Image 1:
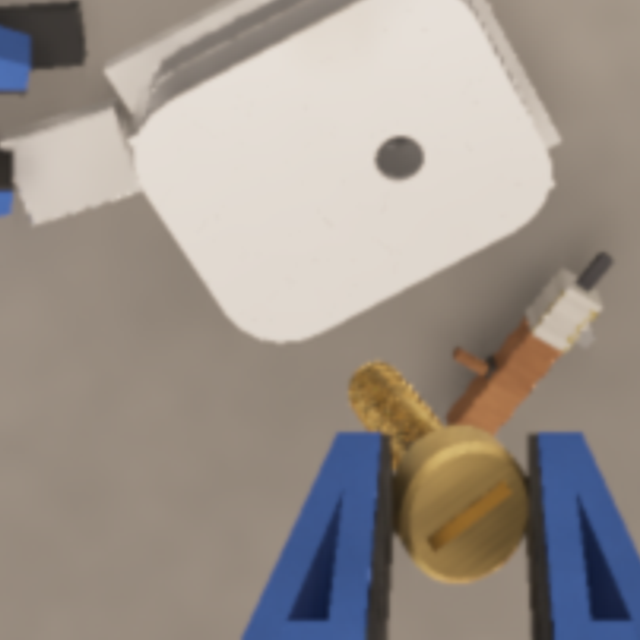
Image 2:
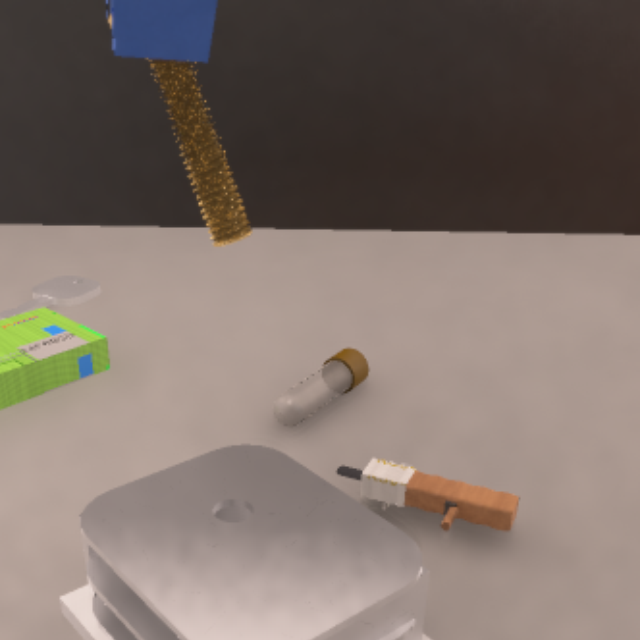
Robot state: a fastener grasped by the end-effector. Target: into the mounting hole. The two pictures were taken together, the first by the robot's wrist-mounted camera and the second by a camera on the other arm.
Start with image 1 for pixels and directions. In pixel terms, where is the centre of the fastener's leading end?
[374, 388]

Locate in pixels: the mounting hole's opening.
[399, 158]

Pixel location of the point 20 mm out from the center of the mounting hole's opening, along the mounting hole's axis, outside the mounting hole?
[410, 211]

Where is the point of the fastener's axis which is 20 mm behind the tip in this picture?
[414, 441]

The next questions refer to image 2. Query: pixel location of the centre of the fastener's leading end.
[233, 239]

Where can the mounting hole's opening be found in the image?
[233, 510]

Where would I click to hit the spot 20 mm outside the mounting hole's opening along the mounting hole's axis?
[231, 436]

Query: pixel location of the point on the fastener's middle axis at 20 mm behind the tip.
[195, 131]

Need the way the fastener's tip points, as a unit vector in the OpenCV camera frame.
[0.32, 0.87, 0.37]

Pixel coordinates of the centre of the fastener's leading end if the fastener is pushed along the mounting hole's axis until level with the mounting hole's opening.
[240, 536]

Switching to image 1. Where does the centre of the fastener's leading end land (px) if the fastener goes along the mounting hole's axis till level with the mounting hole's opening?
[346, 162]

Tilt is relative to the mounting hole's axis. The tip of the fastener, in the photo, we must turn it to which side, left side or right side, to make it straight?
right

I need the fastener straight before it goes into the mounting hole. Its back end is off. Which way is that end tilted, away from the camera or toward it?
Toward the camera.

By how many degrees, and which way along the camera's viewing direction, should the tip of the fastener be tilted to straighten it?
16° toward the camera

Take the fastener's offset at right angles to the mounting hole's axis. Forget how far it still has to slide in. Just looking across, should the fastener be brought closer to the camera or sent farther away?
farther away

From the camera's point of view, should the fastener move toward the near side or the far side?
Toward the far side.

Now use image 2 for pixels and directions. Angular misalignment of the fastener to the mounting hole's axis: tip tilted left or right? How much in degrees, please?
18 degrees right
